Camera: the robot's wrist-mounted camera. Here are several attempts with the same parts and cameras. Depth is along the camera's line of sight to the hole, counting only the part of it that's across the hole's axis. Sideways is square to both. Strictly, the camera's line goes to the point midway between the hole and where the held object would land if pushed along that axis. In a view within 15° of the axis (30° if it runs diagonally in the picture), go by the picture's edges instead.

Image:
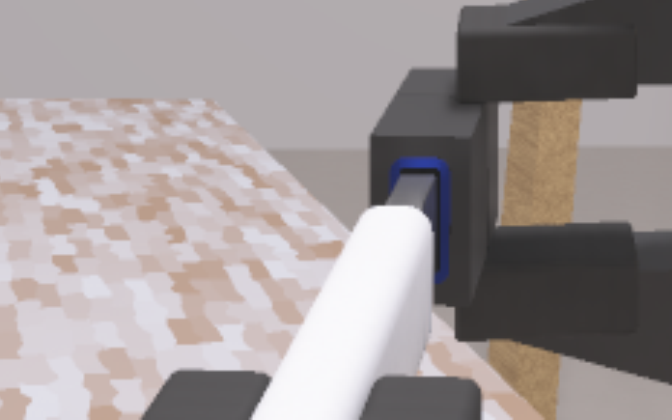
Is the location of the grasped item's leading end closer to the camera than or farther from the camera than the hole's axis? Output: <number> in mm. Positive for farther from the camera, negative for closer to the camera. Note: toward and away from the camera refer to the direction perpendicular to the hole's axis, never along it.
0.0
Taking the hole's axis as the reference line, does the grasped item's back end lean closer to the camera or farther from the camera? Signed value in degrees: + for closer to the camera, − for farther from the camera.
0.0
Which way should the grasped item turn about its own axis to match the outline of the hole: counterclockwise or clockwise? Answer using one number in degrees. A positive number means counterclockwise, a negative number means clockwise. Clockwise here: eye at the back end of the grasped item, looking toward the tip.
0.0
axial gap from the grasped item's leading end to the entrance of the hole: 1.0 mm

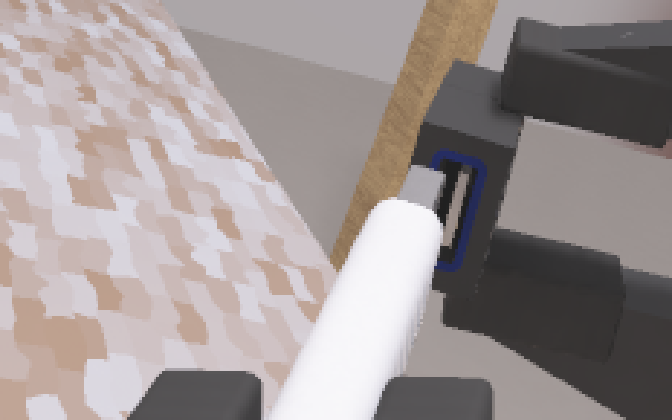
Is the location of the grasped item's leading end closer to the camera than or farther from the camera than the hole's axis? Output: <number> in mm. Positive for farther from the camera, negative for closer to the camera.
-3.2
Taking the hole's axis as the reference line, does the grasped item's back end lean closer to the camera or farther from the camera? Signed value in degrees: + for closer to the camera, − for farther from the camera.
-1.3
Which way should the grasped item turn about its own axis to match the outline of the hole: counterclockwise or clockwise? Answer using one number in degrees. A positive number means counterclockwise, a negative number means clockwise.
-0.5
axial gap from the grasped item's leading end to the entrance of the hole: 10.5 mm

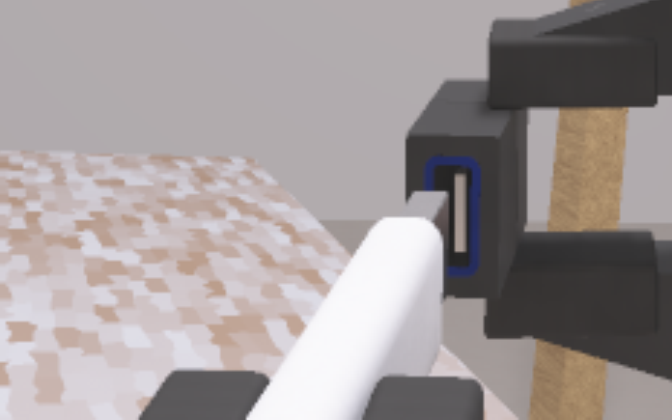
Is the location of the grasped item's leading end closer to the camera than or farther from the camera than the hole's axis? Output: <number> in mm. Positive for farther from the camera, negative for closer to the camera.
-1.6
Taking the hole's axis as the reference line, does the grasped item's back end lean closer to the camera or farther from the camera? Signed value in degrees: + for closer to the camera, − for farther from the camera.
0.0
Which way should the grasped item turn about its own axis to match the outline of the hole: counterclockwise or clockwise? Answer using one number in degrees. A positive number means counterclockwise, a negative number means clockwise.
0.0
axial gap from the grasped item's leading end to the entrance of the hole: 11.9 mm

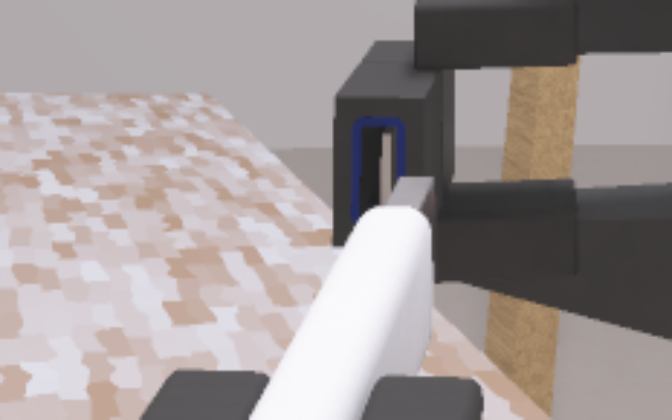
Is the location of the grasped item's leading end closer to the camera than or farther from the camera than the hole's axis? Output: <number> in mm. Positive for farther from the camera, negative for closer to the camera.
-5.9
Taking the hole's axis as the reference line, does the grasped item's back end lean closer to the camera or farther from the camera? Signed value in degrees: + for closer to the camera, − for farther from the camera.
+0.3
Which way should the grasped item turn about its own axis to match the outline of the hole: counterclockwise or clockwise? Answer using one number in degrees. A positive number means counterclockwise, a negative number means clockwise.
-1.5
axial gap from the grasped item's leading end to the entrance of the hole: 18.4 mm

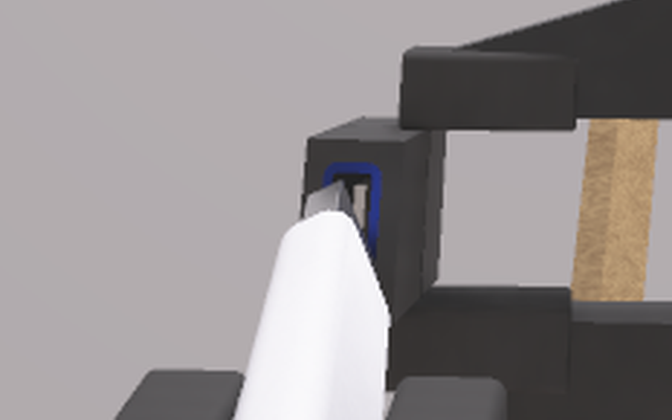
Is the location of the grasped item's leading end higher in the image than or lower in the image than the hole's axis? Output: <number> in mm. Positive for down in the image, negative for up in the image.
0.0
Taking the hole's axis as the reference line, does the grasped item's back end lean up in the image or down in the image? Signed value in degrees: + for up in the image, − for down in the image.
-13.7
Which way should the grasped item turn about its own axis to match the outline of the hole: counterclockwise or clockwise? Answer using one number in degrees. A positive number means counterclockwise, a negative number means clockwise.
-23.6
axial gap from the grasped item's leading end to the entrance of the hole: 2.2 mm
